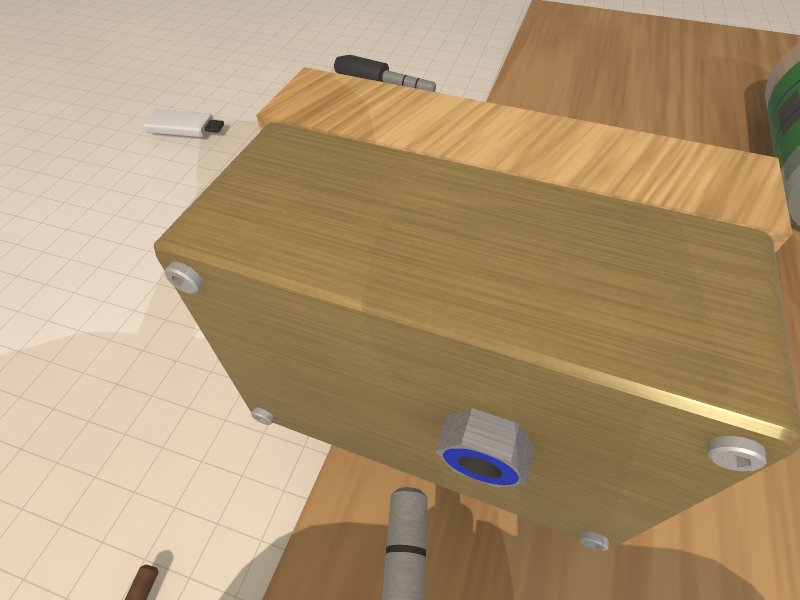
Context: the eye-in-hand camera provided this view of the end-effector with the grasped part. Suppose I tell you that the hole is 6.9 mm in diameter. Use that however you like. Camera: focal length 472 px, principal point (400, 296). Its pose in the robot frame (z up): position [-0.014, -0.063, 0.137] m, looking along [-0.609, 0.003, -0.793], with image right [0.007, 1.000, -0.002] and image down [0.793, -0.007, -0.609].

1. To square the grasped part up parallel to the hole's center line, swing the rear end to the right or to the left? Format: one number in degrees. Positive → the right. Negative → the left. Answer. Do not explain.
-16

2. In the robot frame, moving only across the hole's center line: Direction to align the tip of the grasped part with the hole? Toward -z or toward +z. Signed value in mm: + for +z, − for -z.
12.2

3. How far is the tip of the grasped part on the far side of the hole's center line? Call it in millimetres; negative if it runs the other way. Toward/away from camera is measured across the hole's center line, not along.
12.4

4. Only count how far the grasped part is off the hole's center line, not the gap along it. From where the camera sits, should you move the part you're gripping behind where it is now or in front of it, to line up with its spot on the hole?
In front

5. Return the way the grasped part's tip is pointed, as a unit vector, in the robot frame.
[-1.00, 0.08, -0.02]

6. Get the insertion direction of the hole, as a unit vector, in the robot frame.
[-0.93, 0.35, 0.00]

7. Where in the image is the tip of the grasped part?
(409, 491)

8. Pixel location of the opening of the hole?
(479, 467)

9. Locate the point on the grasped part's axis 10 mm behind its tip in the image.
(405, 556)

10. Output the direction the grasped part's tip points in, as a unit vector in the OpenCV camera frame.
[0.07, -0.78, 0.62]

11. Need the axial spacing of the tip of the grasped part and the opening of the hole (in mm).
3.9 mm

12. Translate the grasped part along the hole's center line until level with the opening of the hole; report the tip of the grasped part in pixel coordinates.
(416, 469)

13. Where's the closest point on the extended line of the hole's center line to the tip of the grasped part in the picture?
(473, 492)
